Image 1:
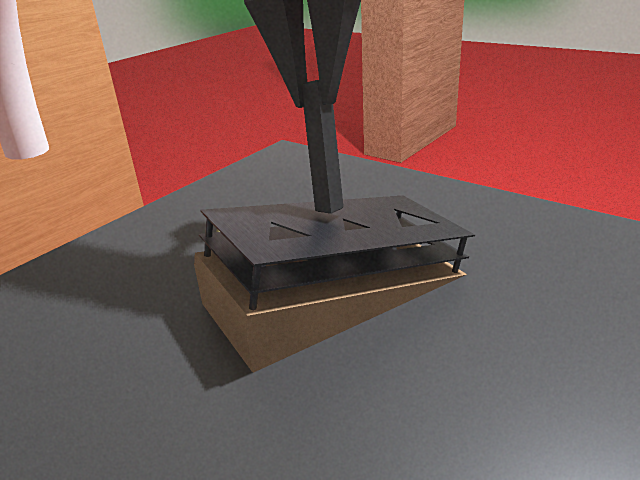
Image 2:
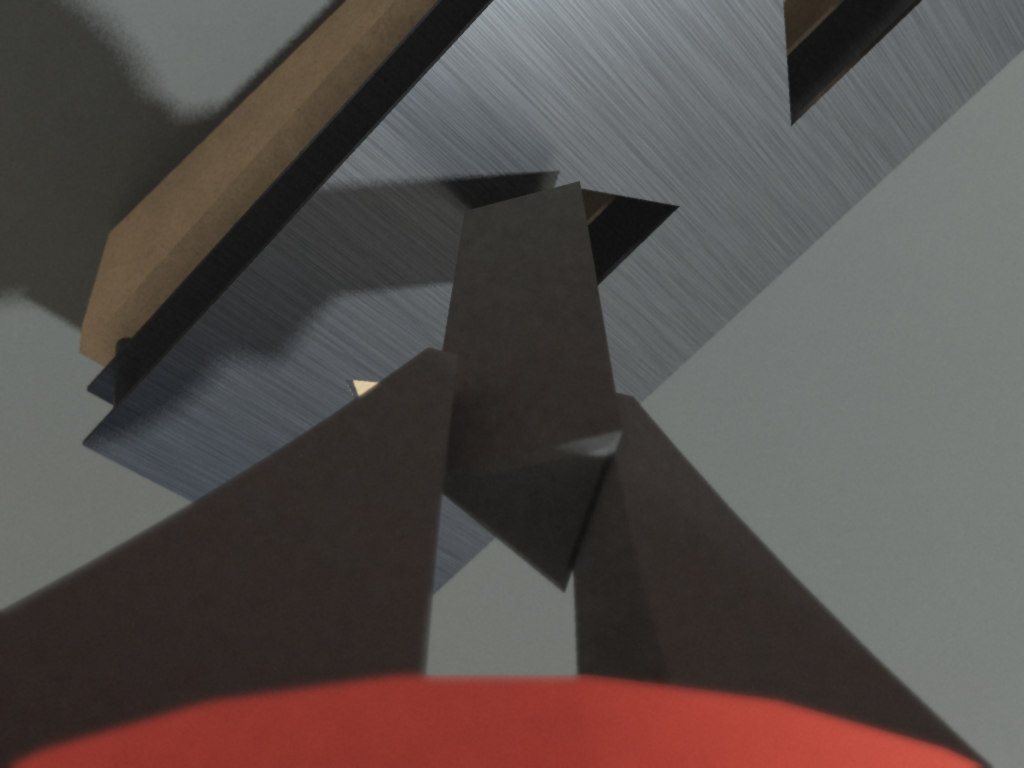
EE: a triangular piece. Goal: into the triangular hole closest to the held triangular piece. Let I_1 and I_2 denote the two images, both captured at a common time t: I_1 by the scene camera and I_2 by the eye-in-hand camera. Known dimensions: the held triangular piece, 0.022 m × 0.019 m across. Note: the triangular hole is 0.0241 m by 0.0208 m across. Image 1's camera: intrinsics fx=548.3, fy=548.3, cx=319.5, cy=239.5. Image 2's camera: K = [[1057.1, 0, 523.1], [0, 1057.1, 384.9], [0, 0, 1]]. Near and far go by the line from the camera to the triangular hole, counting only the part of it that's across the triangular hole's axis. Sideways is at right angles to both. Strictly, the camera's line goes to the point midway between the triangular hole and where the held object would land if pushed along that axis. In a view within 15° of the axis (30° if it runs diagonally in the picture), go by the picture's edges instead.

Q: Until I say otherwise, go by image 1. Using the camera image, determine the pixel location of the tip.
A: [330, 211]
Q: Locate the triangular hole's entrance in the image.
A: [352, 225]
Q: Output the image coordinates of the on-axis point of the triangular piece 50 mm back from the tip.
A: [322, 144]
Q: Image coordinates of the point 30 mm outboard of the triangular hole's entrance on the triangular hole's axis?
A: [359, 187]
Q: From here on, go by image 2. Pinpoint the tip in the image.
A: [530, 226]
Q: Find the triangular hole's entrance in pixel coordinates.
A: [615, 228]
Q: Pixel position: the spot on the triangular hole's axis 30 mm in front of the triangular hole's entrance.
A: [675, 301]
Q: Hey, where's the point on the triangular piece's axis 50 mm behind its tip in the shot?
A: [532, 335]
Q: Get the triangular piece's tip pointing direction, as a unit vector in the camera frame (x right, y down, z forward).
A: [0.00, -0.45, 0.89]
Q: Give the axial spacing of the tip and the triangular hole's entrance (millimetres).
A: 5.1 mm
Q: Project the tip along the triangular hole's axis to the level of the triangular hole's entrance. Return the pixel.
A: [523, 214]
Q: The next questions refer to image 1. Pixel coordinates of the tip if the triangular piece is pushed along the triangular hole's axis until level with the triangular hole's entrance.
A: [329, 217]
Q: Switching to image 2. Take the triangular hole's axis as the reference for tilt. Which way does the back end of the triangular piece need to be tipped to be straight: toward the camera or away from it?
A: The back end needs to be tipped away from the camera.
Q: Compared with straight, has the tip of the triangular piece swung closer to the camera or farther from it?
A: farther
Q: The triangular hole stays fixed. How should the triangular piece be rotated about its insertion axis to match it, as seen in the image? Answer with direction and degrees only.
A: clockwise 31 degrees
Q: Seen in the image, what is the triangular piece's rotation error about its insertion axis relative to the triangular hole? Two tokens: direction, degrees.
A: anticlockwise 31
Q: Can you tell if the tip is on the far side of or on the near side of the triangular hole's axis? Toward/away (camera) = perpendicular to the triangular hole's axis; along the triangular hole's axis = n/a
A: near side
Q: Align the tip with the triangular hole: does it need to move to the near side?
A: no
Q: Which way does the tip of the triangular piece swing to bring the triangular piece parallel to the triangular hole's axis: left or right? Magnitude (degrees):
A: left, 9°
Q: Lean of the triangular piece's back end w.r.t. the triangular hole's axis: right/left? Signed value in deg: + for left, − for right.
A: 9
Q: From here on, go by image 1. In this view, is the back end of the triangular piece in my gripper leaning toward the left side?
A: Yes
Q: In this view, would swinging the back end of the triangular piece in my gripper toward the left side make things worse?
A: Yes
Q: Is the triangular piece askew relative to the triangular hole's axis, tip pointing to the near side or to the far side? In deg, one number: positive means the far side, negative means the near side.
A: -10
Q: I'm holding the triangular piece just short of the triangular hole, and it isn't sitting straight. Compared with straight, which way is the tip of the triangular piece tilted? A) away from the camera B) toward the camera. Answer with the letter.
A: B
